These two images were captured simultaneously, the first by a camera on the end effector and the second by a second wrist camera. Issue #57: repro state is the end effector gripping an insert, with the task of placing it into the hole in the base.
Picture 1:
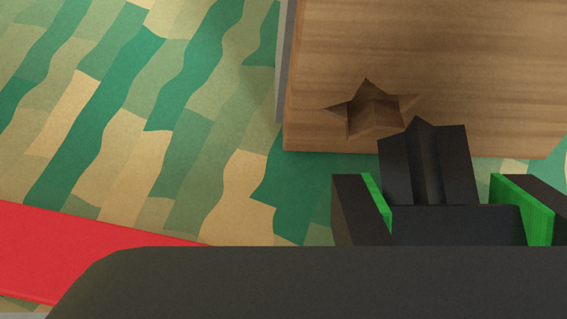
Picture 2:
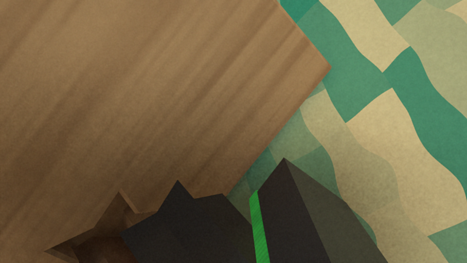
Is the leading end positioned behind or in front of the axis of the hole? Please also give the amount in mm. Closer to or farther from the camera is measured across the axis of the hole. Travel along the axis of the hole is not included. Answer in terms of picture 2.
In front, 4.6 mm

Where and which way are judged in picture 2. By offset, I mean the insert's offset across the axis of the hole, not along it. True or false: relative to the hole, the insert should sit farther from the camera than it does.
True

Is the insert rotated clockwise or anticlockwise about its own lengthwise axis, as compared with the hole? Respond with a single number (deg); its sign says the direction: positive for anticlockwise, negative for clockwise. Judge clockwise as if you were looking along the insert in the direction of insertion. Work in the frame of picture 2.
+4

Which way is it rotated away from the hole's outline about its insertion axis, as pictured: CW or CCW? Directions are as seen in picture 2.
CCW

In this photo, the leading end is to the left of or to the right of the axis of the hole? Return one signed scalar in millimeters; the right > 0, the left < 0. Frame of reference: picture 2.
+9.6

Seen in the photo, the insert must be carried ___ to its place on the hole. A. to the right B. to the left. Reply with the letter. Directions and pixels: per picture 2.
B

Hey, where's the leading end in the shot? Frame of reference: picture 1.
(421, 139)

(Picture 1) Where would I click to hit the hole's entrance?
(372, 112)

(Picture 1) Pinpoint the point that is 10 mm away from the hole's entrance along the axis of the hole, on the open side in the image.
(376, 148)

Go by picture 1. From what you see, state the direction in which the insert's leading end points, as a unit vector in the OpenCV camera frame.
[-0.01, -0.85, 0.53]

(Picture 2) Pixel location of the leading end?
(172, 225)

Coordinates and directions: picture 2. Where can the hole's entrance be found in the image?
(114, 244)

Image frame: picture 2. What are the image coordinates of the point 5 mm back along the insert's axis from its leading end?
(188, 245)

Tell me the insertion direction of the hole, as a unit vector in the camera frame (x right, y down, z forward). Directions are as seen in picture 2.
[-0.58, -0.54, 0.61]

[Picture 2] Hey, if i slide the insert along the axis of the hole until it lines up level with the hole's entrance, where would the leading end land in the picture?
(151, 198)

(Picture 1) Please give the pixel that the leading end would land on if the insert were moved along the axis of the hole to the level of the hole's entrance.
(417, 114)

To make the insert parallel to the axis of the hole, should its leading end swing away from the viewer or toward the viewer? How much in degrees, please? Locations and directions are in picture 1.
0 degrees

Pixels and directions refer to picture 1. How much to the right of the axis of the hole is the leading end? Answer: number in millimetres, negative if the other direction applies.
+10.2

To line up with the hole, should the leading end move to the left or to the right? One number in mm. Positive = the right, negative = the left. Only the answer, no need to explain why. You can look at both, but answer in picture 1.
-10.2
